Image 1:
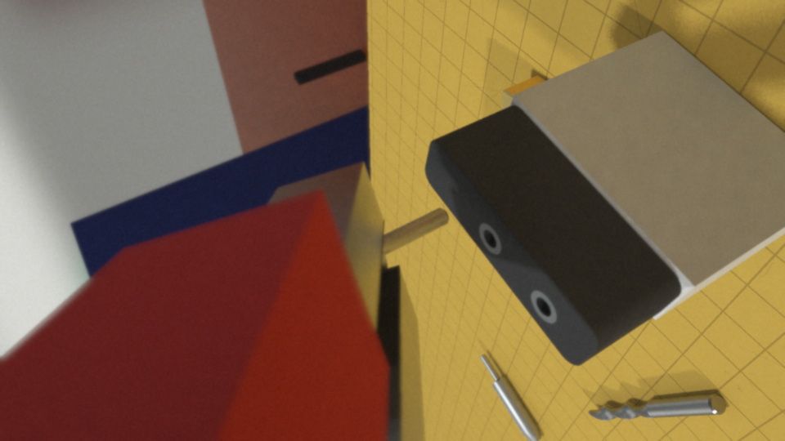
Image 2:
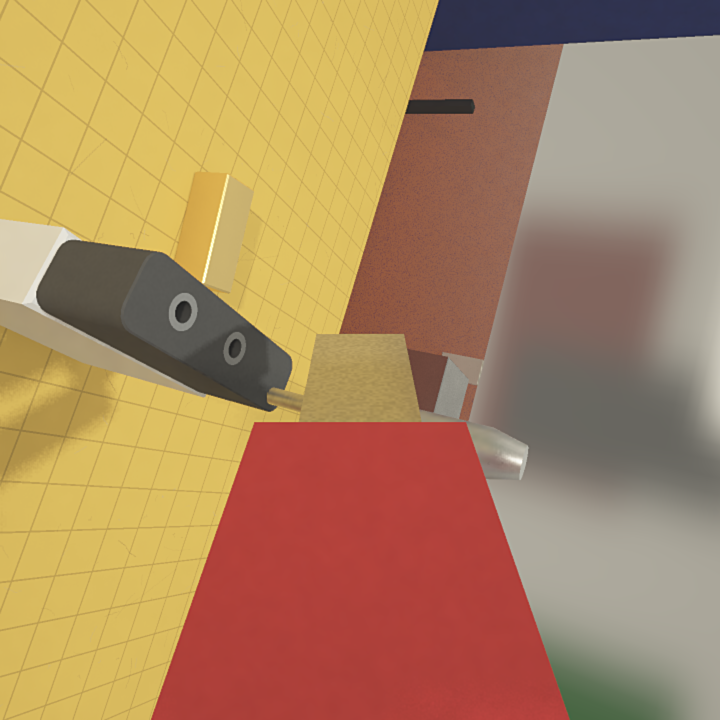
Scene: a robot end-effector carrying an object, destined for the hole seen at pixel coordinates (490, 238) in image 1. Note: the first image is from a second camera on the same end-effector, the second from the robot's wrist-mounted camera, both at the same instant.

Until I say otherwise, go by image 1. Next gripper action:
Shift the object 9.4 mm down in the image and 4.1 mm away from the camera. Then slide it straight in.

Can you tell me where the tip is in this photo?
(445, 214)

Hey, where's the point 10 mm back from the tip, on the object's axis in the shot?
(406, 233)

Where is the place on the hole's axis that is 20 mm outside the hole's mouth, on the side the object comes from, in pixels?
(417, 277)

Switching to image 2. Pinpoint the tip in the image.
(269, 395)

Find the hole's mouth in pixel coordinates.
(234, 348)

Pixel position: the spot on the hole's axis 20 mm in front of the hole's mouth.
(306, 364)

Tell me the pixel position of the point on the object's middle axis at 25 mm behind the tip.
(364, 420)

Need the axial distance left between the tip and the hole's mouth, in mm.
9.1

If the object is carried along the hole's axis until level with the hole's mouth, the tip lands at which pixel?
(239, 387)

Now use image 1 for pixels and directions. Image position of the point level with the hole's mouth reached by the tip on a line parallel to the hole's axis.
(478, 198)

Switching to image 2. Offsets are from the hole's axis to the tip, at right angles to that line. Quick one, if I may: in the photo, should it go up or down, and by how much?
Up, 8.7 mm

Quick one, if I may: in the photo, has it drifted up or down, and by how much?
Down, 8.7 mm

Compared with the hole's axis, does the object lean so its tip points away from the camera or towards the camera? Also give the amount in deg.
0°
